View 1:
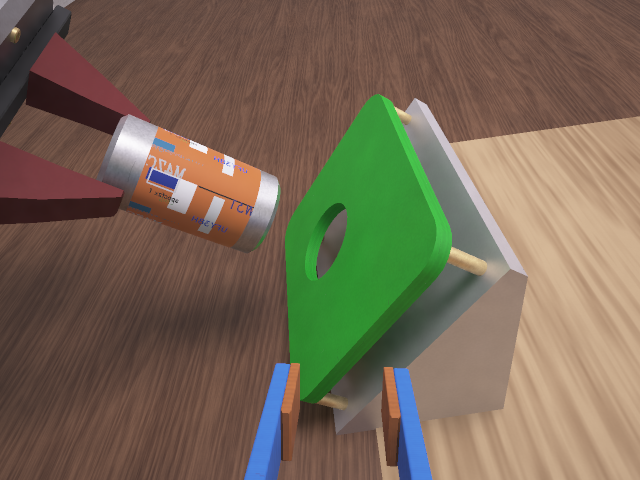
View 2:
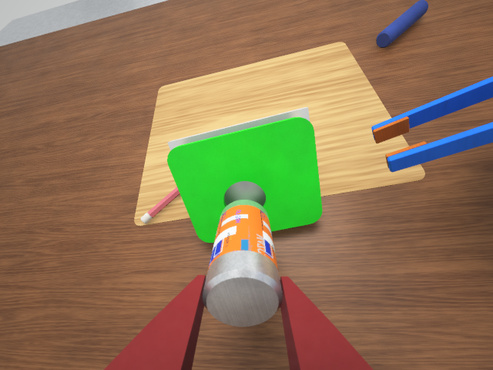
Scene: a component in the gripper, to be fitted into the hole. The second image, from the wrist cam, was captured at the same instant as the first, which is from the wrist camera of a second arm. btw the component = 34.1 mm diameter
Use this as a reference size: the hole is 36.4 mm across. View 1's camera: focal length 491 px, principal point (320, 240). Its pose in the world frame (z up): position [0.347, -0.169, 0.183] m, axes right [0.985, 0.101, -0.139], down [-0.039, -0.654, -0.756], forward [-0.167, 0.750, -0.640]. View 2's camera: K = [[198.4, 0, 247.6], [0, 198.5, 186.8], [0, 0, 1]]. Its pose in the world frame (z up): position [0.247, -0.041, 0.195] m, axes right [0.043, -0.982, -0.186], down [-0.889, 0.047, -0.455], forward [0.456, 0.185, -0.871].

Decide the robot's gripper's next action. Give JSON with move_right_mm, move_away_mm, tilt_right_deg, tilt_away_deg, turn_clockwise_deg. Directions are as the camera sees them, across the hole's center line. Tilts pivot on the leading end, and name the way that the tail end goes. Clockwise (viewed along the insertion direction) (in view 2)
{"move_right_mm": -0.2, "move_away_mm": 0.9, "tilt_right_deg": -1, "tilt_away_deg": 0, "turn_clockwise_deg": 0}

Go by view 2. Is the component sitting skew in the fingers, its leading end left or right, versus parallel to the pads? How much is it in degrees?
0°
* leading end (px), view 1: (264, 216)
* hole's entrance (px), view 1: (324, 241)
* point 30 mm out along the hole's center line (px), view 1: (263, 217)
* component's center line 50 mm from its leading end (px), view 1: (144, 169)
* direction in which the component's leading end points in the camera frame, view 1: [0.86, 0.33, 0.38]
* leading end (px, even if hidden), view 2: (244, 219)
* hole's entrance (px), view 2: (244, 201)
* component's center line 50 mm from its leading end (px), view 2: (243, 277)
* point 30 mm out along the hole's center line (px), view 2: (244, 220)
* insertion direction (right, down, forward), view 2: [0.01, -0.40, 0.92]
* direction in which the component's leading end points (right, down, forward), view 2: [0.00, -0.40, 0.92]
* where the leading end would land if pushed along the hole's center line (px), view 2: (245, 200)
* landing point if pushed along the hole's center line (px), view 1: (325, 240)

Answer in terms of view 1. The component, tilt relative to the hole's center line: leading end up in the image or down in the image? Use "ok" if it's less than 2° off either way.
ok

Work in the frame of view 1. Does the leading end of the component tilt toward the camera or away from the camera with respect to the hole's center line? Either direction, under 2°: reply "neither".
neither
